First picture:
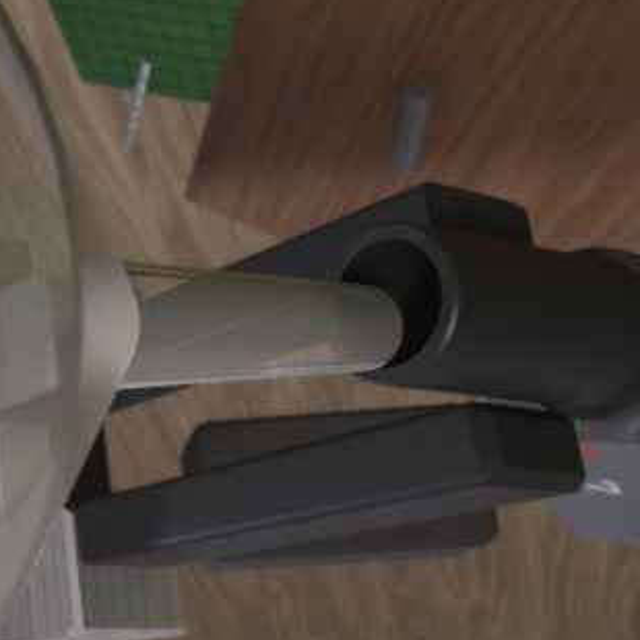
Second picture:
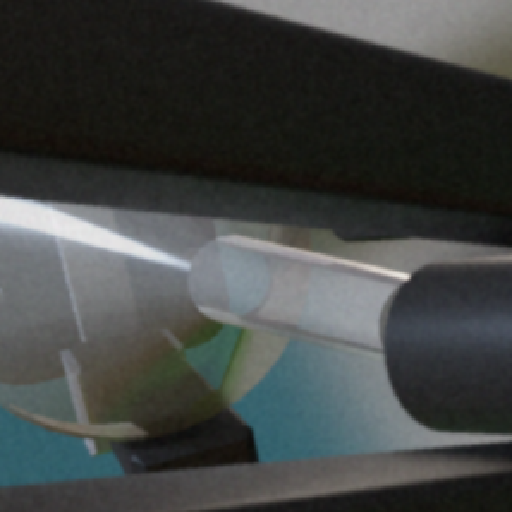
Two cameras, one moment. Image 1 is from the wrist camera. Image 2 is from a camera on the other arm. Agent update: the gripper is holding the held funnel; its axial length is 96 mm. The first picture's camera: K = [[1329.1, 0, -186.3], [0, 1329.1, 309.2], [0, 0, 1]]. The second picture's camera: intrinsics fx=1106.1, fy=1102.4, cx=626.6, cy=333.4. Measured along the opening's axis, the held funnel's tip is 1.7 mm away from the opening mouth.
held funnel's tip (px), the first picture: [361, 327]
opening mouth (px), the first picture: [385, 302]
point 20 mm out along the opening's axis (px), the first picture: [252, 282]
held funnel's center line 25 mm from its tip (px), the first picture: [234, 325]
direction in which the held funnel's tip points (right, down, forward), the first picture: [0.78, 0.02, 0.62]
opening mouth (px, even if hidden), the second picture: [446, 346]
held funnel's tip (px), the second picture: [418, 324]
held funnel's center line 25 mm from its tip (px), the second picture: [310, 298]
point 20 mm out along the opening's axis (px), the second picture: [326, 347]
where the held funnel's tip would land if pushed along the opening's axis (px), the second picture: [429, 323]
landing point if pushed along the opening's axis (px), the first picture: [371, 329]
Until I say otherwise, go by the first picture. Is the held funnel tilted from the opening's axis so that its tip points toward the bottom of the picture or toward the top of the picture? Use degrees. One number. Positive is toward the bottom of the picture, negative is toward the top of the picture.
-3
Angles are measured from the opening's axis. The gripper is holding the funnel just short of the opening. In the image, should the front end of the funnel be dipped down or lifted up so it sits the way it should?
down
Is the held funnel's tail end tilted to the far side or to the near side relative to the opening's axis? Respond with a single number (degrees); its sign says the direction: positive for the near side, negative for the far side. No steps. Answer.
14
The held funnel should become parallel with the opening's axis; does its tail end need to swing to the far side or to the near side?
far side
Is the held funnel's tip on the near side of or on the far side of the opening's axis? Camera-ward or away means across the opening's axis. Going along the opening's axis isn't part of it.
far side
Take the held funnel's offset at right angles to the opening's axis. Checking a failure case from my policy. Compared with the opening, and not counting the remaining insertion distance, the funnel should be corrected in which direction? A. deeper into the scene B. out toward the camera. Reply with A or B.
B
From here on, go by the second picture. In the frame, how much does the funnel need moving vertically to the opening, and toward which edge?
2.5 mm, toward the bottom edge
